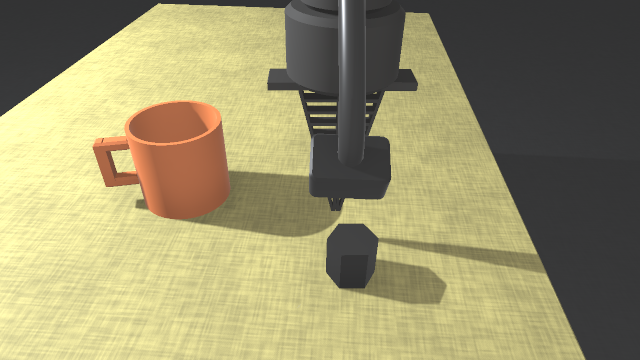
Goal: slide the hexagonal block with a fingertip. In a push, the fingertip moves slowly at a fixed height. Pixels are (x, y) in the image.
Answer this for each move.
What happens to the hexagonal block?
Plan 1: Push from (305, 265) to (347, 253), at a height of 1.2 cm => It slides, and turns clockwise by about 40° (seen from above).
